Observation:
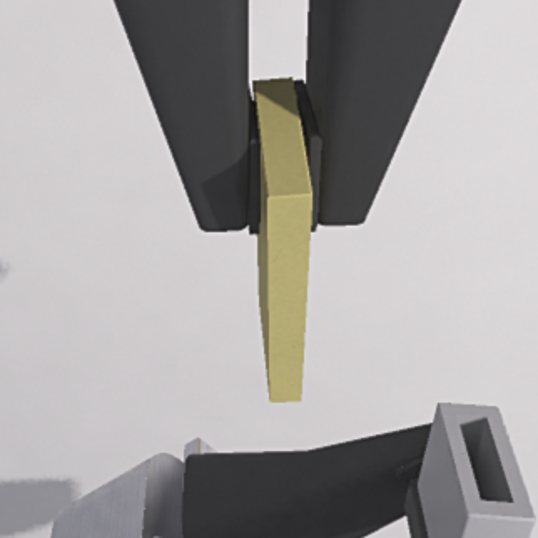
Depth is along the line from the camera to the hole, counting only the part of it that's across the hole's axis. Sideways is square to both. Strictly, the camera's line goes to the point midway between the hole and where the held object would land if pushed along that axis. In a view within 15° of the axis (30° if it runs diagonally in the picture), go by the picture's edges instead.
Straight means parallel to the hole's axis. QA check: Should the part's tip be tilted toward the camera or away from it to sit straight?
The tip should be tilted 20° toward the camera.
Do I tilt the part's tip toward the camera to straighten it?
Yes.
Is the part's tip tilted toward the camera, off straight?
No.
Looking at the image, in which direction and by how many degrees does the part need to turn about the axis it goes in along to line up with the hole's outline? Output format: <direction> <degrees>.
clockwise 4
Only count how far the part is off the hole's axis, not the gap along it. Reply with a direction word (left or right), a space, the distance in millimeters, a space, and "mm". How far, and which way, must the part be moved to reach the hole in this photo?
right 35.7 mm
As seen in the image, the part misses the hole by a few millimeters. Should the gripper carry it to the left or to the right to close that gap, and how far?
To the right, 35.7 mm
